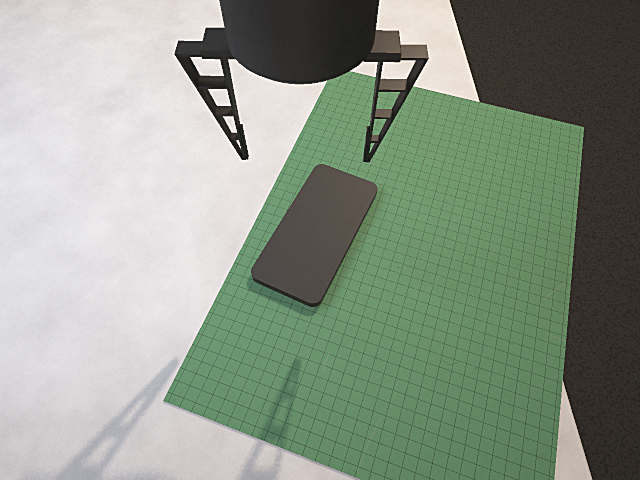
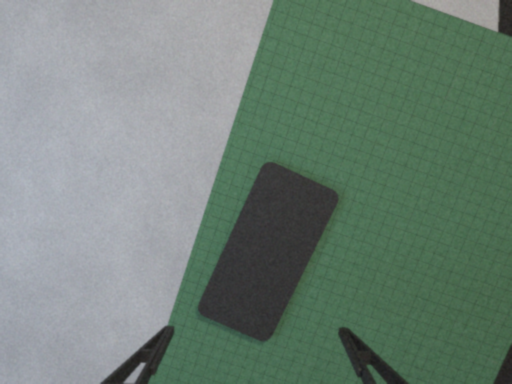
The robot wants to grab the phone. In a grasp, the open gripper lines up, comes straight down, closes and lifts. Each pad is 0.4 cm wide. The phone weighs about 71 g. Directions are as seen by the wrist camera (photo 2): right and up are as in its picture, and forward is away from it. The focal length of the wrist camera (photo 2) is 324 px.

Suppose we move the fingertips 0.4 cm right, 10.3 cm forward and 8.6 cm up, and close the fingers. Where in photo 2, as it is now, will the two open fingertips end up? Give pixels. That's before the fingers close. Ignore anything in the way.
(209, 175) and (311, 175)

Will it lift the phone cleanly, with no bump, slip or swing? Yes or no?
No

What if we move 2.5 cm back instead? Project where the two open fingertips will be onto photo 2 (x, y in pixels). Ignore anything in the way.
(160, 353) and (352, 355)

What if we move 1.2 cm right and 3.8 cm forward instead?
(208, 303) and (341, 305)

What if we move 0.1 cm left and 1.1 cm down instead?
(173, 350) and (336, 352)
